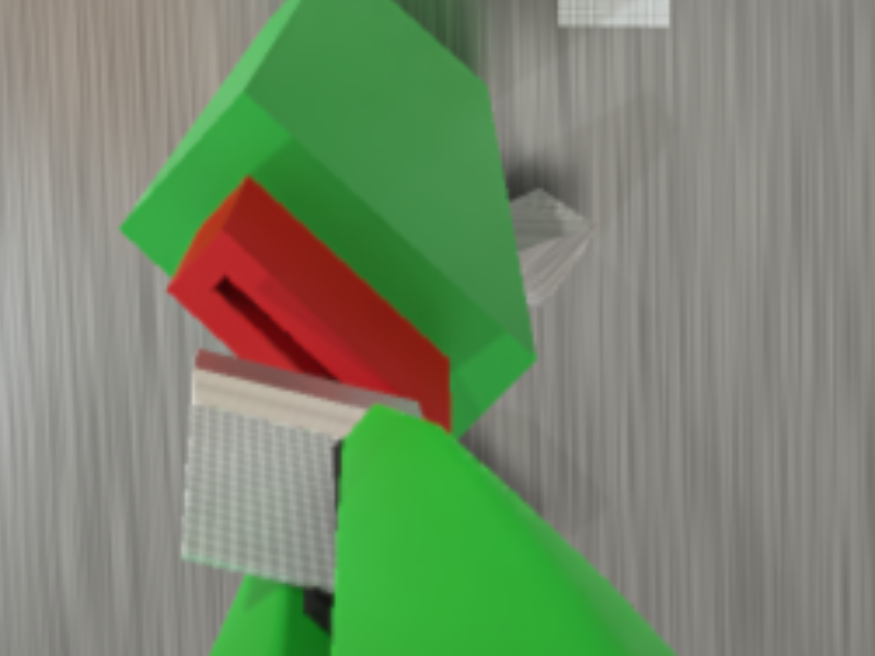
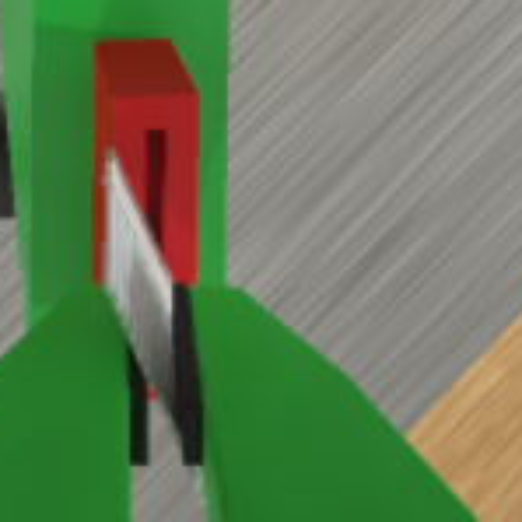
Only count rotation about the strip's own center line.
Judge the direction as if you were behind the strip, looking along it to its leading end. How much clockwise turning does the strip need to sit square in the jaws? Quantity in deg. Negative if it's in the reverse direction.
+25

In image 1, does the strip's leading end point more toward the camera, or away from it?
Away

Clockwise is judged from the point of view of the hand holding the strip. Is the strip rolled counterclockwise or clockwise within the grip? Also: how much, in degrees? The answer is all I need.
Counterclockwise, 25°

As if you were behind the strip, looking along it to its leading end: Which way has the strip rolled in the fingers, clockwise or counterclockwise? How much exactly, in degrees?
Counterclockwise, 25°

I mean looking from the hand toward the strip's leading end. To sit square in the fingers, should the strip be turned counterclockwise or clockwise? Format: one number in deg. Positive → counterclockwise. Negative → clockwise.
-25
